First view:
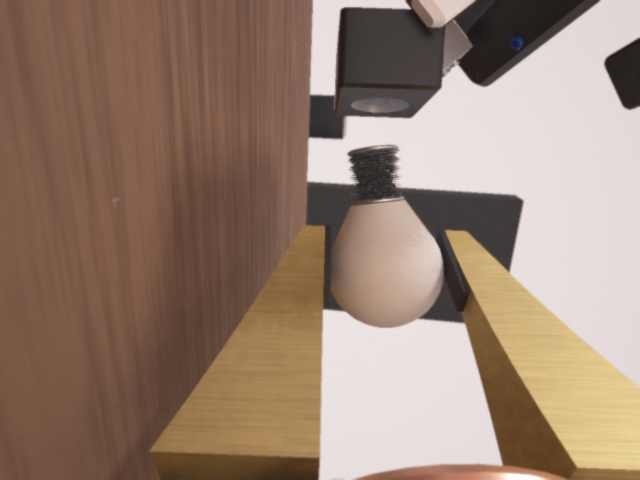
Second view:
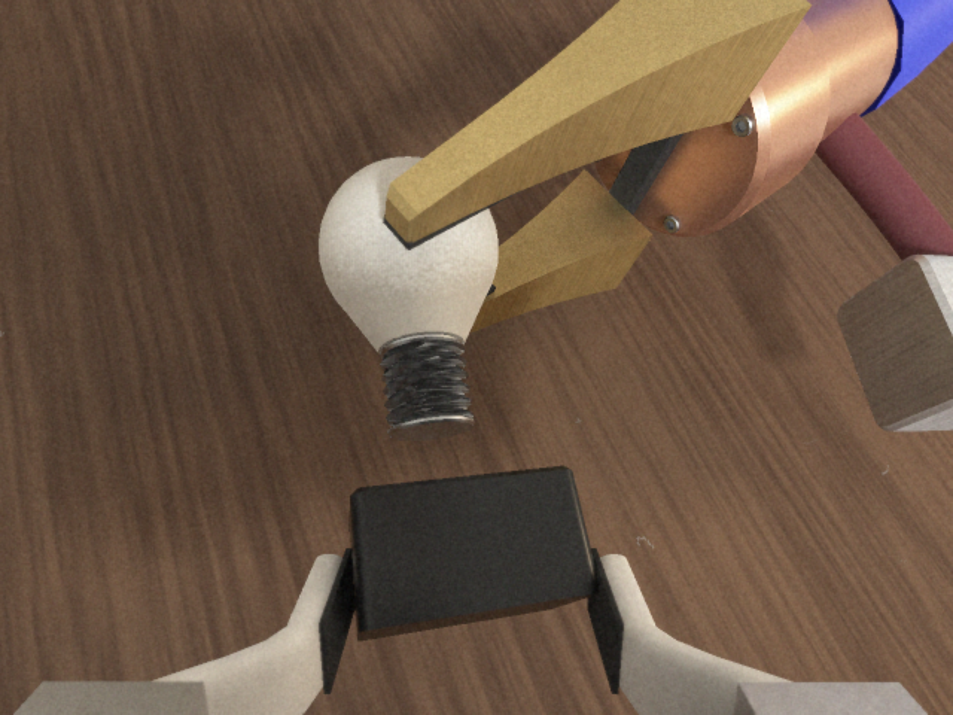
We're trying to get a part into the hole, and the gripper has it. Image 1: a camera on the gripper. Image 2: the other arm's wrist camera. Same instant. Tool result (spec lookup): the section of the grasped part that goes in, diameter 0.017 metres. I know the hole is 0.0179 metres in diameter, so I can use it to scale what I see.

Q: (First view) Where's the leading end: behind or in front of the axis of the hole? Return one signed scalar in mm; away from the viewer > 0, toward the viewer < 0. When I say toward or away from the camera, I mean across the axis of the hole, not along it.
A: 0.6

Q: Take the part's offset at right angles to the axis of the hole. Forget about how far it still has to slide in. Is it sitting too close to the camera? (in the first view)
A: No

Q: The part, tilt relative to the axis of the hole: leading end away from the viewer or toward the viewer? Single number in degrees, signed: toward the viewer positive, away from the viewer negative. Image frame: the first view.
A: 1

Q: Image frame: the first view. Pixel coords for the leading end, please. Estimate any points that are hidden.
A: x=372, y=149

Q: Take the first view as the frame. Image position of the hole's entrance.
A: x=380, y=105

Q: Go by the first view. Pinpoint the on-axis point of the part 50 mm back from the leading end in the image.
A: x=387, y=304

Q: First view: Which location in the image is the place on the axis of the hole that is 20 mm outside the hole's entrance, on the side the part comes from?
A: x=377, y=170

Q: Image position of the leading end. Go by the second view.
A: x=432, y=431

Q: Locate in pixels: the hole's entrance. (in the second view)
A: x=447, y=498

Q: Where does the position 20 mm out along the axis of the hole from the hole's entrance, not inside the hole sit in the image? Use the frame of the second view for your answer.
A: x=432, y=395

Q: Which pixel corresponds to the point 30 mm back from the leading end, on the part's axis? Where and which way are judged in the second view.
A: x=414, y=287

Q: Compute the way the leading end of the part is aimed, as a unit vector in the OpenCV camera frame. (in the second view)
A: [0.14, 0.94, -0.30]

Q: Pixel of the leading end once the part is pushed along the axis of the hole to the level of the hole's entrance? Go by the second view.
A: x=441, y=501

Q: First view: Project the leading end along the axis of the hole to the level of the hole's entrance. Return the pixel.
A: x=374, y=106

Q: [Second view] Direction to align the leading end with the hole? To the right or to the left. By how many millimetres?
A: Right, 1.1 mm

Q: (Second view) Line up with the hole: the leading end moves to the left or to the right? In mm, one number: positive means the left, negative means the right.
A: -1.1
